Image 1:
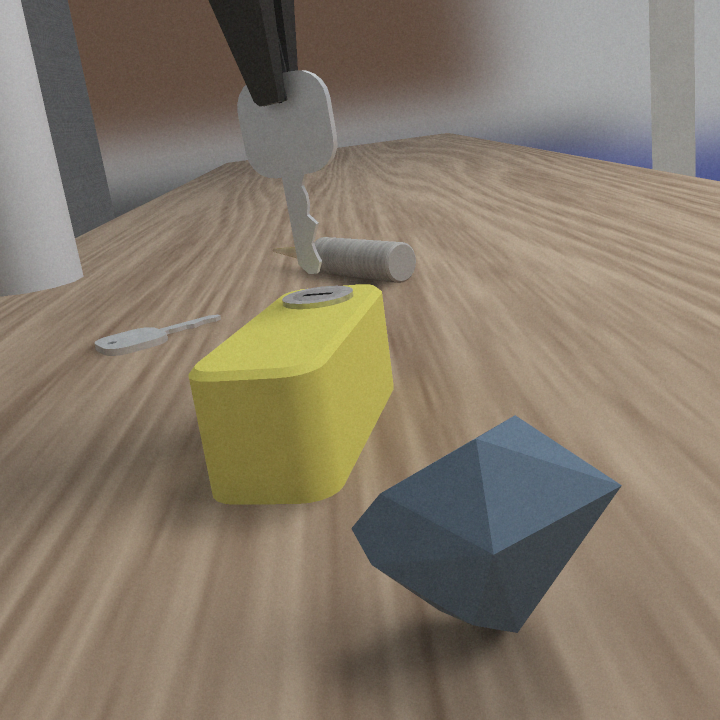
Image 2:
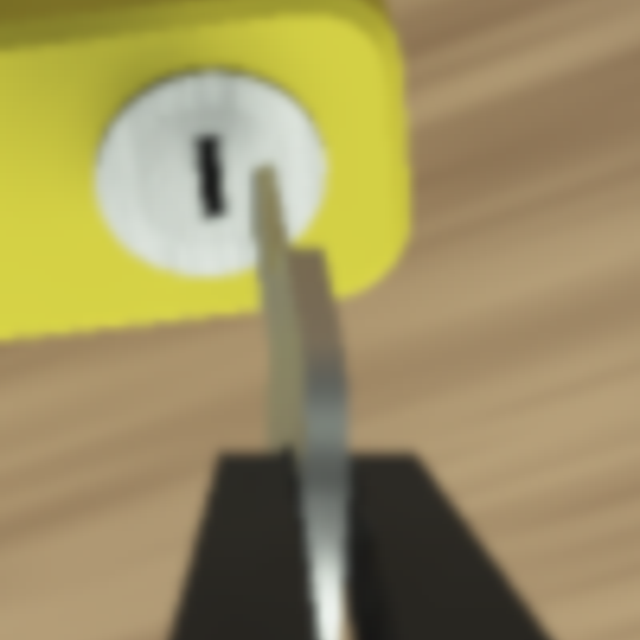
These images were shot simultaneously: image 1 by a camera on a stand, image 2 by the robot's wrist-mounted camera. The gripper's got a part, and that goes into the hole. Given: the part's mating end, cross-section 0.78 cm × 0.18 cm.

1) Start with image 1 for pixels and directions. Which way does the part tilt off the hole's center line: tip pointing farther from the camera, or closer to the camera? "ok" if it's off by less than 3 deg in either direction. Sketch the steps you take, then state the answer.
If it were straight, the part would be seen about 79° from end-on
It's seen about 80° from end-on
Its rear end leans 80 - 79 = 1° farther from the camera, so its tip points closer to the camera
So: ok
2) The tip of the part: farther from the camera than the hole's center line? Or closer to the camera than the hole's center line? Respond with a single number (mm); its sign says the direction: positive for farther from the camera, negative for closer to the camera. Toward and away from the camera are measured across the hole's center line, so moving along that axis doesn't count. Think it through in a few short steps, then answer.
Image 1: tip at [314, 273], hole at [317, 294]
Image 2: tip at [259, 190], hole at [210, 177]
Let g be the gap along the axis, d the offset away from image 1's camera, and s the offset to the right in image 1
s ≈ 0.0 mm
In image 1 it looks 6.0 mm out along the axis: 0.98 g + 0.21 d = 6.0
In image 2 it looks 3.9 mm across the axis (right is positive): 0.96 d + 0.29 s = 3.9
Solving: g = 5.3 mm, d = 4.1 mm
So: +4.1
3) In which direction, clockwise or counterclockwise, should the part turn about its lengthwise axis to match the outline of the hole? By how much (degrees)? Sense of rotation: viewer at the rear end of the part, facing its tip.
7 deg counterclockwise
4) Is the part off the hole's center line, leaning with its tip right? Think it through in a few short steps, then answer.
Tip at [314, 273]
30 mm back along its center line: [294, 163]
If it were straight, that would be at [298, 163]
The difference has a component of 4.0 px left
At about 3.74 px/mm, that's 4.0 / 3.74 = 1.1 mm
Its rear end leans asin(1.1 / 30) = 2° that way, so its tip points right
So: Yes
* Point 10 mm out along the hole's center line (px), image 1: [312, 258]
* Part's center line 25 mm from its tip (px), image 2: [285, 344]
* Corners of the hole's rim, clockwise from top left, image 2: [192, 136], [219, 133], [228, 217], [202, 220]
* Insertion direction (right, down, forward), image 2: [-0.01, -0.60, 0.80]
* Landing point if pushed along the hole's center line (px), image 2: [255, 159]
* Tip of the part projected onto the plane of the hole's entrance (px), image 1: [317, 291]
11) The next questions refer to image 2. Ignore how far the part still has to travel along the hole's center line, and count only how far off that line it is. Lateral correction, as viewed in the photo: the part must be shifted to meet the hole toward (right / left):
Left
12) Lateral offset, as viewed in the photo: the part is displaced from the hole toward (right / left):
Right
